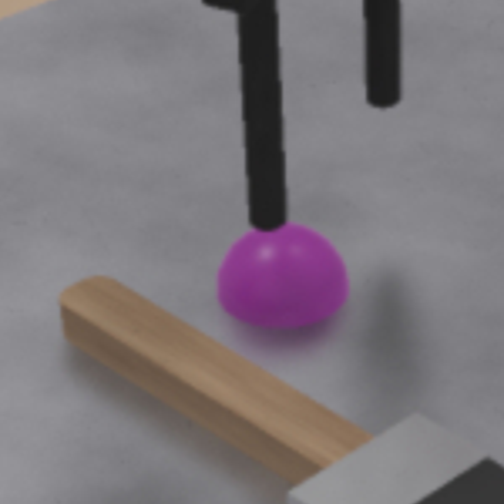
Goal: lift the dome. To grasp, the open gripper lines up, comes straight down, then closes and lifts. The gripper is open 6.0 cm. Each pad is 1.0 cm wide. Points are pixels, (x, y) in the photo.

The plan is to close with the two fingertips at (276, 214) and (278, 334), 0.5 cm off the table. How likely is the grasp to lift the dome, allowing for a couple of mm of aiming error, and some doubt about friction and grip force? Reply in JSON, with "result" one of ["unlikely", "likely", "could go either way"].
{"result": "could go either way"}
